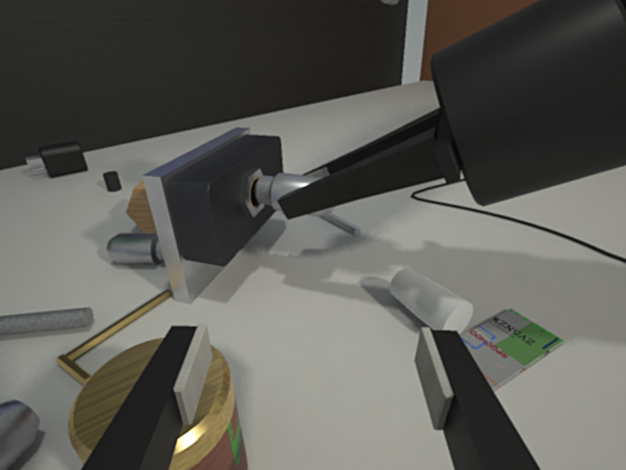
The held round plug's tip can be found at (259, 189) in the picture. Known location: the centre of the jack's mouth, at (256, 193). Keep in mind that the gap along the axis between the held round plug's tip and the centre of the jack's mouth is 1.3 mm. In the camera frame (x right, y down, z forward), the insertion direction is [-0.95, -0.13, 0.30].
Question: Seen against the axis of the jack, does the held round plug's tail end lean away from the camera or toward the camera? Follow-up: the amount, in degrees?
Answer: Toward, 2°
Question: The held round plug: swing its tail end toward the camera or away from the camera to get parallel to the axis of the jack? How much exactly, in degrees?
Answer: Away, 2°
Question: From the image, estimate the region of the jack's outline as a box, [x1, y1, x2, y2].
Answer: [250, 178, 262, 207]
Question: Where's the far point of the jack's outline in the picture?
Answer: (262, 193)
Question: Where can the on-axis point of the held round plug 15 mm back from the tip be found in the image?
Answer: (280, 192)
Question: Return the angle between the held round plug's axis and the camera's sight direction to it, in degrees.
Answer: 63°
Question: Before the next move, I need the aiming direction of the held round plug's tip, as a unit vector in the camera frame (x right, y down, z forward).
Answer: [-0.93, -0.16, 0.33]
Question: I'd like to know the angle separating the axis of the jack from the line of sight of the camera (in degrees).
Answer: 64°
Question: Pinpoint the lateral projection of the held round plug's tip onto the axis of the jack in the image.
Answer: (258, 193)
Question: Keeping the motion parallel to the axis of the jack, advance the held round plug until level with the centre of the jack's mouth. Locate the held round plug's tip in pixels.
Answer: (257, 189)
